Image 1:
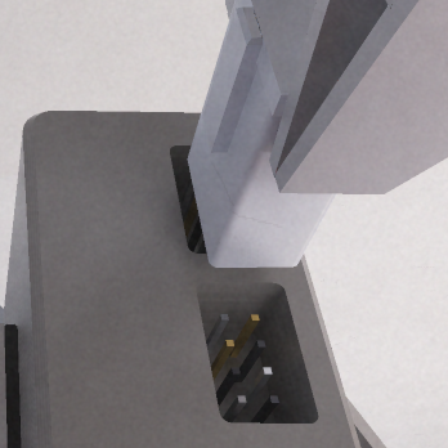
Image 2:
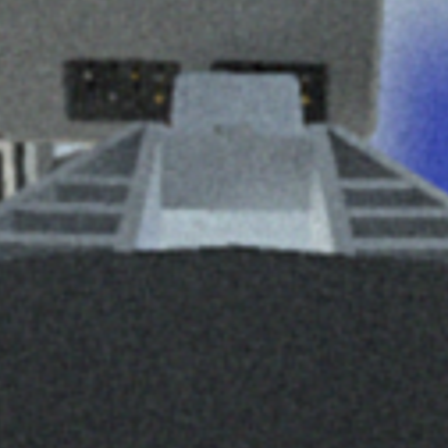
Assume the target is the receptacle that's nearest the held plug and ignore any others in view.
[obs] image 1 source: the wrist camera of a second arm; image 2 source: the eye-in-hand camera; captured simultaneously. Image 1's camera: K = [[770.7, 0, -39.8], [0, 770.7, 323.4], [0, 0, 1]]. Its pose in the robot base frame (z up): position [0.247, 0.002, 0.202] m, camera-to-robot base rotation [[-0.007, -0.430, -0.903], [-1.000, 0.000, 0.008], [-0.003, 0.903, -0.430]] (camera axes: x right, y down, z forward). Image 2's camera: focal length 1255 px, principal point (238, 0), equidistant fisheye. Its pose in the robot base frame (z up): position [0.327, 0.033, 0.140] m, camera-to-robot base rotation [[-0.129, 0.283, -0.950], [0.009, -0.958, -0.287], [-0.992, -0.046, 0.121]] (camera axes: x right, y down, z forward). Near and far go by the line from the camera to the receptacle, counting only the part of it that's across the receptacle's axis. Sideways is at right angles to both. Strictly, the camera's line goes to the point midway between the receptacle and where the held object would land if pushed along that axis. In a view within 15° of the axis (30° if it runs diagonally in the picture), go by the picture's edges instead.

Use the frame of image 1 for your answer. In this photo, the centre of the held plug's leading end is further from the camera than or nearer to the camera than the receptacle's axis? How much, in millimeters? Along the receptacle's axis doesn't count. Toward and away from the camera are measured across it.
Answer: Nearer, 4 mm
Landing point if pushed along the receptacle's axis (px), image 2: (236, 96)
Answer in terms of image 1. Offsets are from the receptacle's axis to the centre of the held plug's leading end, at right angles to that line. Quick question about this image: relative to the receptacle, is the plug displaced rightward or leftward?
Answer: It's displaced rightward.
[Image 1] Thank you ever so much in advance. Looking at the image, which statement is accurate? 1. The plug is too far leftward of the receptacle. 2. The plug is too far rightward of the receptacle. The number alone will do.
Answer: 2
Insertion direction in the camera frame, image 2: [0.00, -0.30, 0.95]
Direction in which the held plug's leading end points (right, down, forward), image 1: [0.03, 0.54, 0.84]
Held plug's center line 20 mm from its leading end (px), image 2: (236, 167)
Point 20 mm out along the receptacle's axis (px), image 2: (273, 160)
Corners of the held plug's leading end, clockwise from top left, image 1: (185, 156), (266, 154), (299, 268), (209, 269)
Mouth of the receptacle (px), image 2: (269, 93)
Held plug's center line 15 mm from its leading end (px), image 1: (288, 90)
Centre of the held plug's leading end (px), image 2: (236, 105)
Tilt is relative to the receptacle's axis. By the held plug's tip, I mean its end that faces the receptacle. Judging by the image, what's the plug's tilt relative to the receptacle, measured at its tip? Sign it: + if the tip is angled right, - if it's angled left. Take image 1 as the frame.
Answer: 2°
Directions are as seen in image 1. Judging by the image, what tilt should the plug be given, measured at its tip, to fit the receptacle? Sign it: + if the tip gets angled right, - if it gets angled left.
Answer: -2°
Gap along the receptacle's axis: 3 mm
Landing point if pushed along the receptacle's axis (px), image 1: (230, 227)
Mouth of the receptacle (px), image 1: (219, 197)
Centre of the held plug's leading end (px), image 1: (239, 209)
